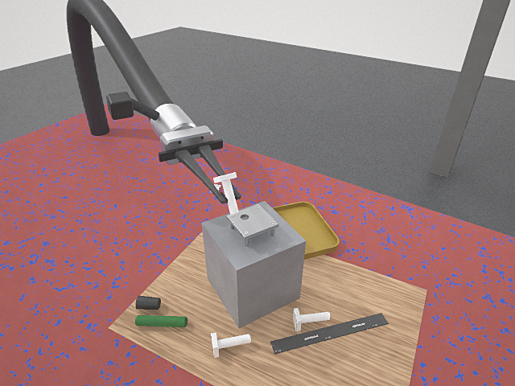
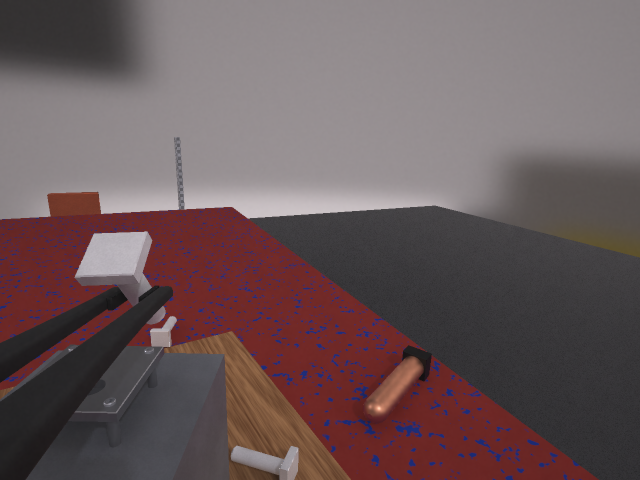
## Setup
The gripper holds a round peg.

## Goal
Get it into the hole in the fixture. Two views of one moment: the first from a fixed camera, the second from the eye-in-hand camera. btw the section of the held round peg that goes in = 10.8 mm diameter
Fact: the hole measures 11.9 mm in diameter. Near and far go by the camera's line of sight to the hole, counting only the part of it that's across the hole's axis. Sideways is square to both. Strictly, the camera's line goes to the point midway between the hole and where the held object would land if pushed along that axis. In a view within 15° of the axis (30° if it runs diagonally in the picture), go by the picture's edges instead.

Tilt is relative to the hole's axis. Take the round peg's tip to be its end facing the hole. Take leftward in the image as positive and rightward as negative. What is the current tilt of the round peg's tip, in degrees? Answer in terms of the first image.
-13.4°
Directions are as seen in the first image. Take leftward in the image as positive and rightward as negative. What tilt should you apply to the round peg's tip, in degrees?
13.4°
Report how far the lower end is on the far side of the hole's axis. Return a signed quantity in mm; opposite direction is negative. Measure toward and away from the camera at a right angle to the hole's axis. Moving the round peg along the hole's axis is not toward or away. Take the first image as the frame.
-27.6
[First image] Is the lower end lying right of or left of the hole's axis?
Left
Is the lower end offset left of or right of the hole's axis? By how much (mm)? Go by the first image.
Left, 12.5 mm
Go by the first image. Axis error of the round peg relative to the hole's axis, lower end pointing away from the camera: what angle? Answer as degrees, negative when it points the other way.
-32.0
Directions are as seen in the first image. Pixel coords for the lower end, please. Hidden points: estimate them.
(234, 214)
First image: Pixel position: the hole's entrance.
(244, 217)
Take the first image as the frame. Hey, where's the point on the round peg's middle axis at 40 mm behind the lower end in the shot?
(226, 182)
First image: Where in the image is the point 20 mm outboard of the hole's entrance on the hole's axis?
(244, 205)
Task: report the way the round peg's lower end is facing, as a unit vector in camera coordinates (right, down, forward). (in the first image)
[0.26, 0.96, 0.06]
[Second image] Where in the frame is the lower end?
(154, 315)
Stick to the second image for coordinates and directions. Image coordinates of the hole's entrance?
(91, 387)
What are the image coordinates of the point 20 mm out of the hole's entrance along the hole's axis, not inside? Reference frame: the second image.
(85, 348)
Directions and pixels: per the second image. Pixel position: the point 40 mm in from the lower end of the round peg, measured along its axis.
(122, 267)
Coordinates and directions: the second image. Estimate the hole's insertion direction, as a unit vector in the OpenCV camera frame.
[-0.03, 0.96, 0.27]
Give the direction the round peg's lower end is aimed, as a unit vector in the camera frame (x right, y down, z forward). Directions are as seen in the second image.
[0.00, 0.64, 0.77]
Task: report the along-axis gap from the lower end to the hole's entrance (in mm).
27.3 mm
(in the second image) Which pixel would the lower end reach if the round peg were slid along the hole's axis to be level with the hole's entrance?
(159, 364)
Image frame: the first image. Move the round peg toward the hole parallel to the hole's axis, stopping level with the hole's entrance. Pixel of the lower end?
(235, 230)
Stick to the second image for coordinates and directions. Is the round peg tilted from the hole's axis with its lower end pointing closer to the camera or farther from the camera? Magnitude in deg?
Farther, 30.1°
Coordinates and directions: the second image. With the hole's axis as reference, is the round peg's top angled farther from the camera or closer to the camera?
Closer
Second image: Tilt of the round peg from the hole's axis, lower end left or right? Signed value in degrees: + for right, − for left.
17.4
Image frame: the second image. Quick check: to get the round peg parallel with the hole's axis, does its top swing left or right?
Right
